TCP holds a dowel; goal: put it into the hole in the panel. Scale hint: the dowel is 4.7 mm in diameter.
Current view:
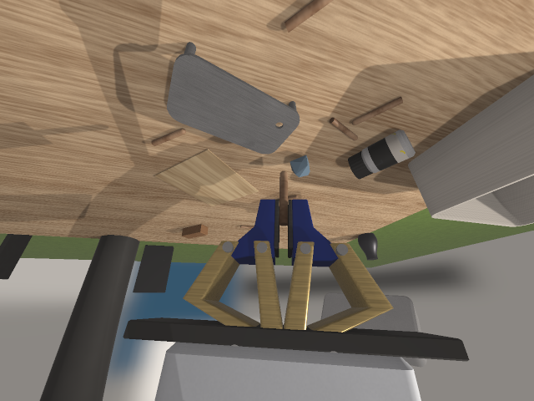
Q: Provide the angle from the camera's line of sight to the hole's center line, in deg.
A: 41 deg
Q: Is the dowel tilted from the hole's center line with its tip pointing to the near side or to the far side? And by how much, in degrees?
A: Far side, 1 deg
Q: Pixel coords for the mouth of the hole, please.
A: [279, 125]
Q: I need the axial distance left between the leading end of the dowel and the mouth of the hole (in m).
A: 0.0395 m
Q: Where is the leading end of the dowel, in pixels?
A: [283, 171]
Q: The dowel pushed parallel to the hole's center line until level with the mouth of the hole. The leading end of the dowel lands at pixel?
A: [279, 125]
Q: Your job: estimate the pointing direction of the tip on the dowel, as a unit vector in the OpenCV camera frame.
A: [0.04, -0.88, 0.48]
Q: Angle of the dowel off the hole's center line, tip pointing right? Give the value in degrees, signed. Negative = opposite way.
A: 4
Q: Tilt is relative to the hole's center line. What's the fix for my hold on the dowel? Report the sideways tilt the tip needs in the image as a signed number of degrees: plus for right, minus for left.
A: -4°
